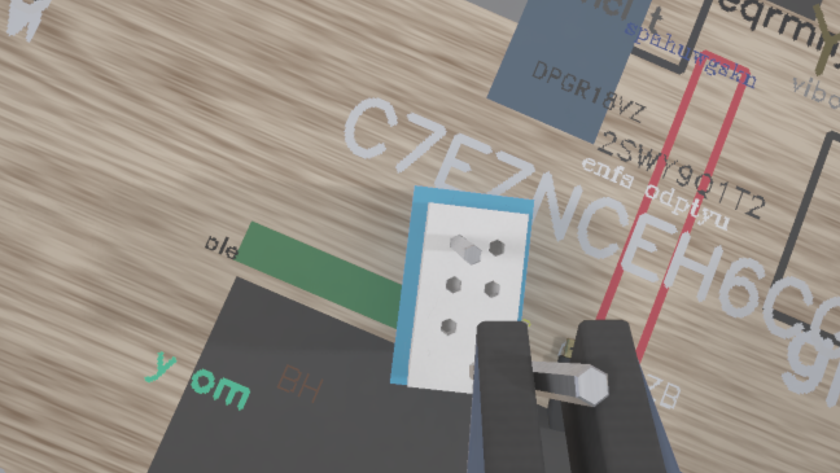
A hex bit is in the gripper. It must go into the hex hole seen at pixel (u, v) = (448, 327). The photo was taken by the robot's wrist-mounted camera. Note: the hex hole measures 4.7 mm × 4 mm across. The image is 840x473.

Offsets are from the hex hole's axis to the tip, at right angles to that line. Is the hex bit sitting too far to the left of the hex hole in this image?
No
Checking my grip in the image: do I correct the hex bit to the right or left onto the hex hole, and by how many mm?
Left, 2.1 mm
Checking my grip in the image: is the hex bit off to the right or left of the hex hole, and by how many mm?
Right, 2.1 mm
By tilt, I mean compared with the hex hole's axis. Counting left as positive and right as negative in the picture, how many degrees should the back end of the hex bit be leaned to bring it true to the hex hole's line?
9.2°
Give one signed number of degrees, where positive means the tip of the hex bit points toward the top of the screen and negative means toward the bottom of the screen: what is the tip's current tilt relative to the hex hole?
-11.2
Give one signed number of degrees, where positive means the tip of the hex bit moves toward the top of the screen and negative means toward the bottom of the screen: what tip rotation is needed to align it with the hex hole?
11.2
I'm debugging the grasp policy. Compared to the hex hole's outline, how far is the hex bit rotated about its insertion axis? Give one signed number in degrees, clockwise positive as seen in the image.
-7.7°
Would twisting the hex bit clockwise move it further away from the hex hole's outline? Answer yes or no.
No
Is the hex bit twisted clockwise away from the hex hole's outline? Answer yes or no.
No
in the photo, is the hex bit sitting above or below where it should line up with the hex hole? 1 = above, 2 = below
1
